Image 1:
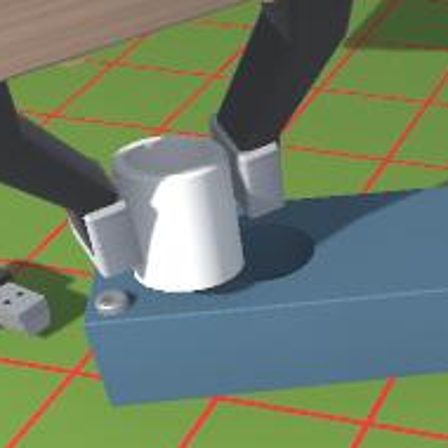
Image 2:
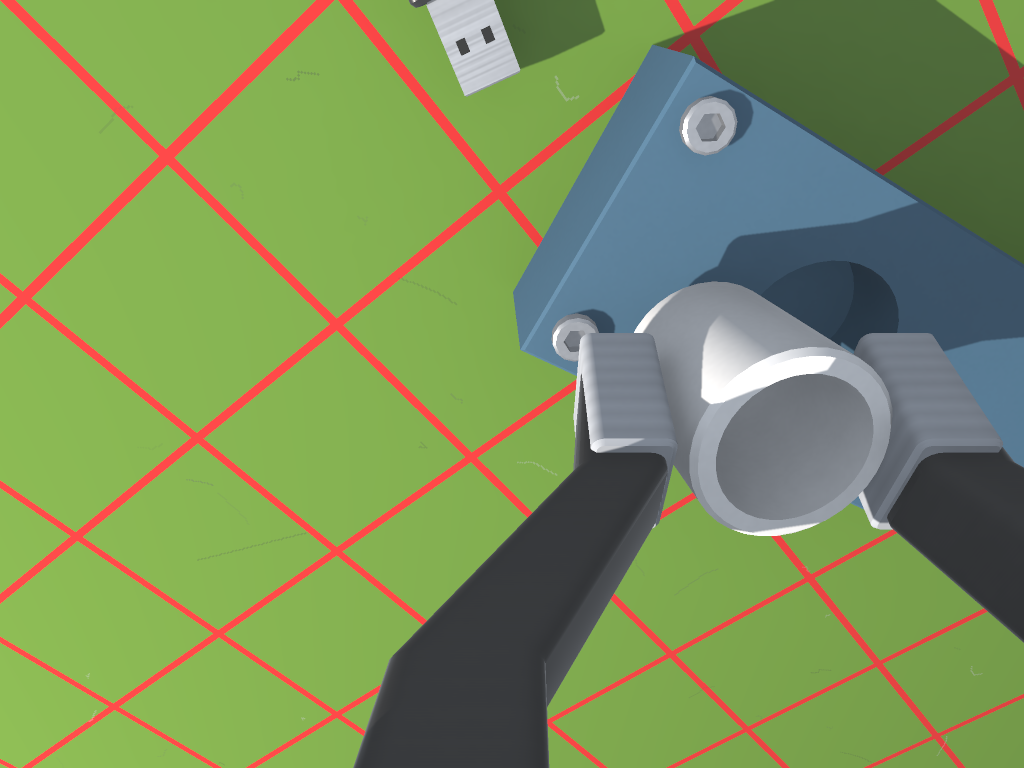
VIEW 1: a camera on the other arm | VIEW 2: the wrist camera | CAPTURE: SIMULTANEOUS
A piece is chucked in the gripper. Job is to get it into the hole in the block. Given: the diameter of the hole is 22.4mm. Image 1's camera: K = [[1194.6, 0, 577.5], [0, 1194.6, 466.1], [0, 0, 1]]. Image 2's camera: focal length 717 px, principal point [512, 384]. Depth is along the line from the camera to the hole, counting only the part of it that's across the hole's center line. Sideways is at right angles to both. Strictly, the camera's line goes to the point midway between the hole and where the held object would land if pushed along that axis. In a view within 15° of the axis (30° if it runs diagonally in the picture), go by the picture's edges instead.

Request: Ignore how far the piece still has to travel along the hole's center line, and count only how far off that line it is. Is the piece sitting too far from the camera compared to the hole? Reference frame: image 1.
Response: No
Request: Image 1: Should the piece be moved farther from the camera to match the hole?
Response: Yes
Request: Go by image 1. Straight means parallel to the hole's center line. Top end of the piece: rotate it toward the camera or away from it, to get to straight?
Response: Toward
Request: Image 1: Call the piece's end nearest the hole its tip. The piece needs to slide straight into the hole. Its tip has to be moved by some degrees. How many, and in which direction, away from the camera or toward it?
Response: 6 degrees, away from the camera.
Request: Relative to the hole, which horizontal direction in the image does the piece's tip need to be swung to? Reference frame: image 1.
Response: Right
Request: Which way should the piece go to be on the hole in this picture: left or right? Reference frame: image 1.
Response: right
